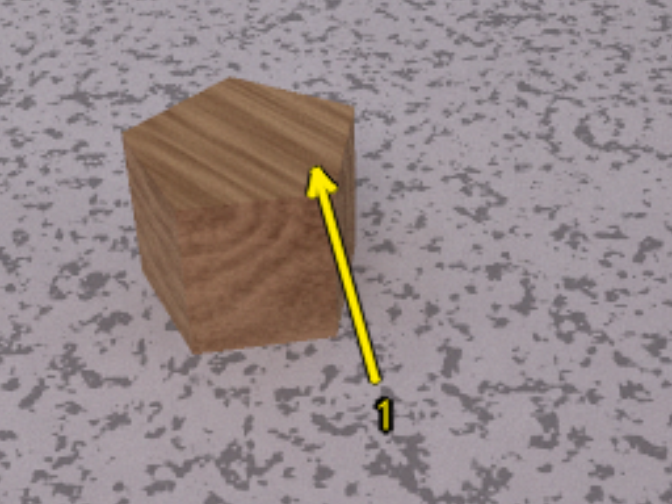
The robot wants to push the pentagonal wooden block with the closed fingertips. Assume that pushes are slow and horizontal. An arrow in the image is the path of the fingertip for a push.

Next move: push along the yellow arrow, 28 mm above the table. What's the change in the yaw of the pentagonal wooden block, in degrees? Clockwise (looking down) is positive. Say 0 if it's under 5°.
-45
